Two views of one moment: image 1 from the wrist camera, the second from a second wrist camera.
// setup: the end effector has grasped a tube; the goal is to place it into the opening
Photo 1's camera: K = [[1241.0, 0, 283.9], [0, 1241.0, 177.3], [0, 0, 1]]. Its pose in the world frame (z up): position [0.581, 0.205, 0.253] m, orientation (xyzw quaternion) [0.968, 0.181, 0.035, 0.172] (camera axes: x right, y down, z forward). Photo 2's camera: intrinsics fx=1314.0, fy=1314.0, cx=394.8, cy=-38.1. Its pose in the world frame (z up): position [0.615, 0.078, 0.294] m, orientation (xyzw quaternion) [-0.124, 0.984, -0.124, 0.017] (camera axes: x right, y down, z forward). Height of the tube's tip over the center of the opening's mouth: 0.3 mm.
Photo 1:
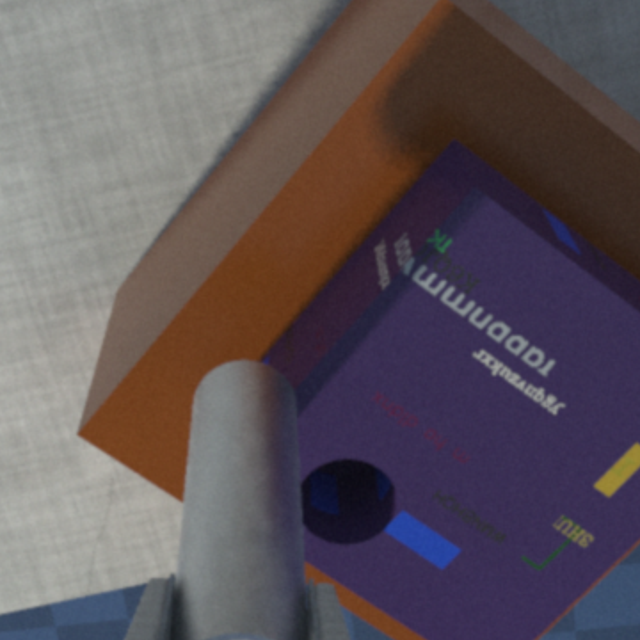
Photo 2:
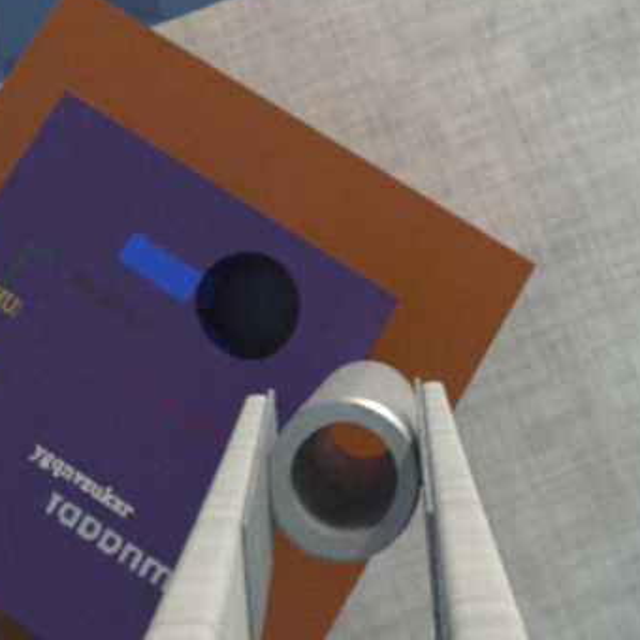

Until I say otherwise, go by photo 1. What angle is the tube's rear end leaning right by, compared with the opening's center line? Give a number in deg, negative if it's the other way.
1
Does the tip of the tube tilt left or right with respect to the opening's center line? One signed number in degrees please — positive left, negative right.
1
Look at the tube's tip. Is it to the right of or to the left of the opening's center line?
left
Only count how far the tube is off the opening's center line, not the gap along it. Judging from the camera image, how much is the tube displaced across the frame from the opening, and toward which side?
17.6 mm toward the left
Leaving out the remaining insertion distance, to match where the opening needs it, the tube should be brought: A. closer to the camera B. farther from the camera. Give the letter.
B
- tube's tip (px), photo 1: [244, 406]
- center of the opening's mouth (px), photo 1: [346, 502]
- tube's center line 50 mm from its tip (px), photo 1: [240, 592]
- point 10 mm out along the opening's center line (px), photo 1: [349, 536]
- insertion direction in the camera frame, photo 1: [0.00, -0.35, 0.94]
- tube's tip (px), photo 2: [365, 417]
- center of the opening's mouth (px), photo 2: [246, 306]
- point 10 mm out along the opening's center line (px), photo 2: [239, 306]
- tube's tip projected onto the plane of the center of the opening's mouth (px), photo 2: [365, 417]
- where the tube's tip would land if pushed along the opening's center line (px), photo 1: [244, 405]
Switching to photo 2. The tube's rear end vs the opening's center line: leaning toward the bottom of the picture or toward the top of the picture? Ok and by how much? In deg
down, 1°
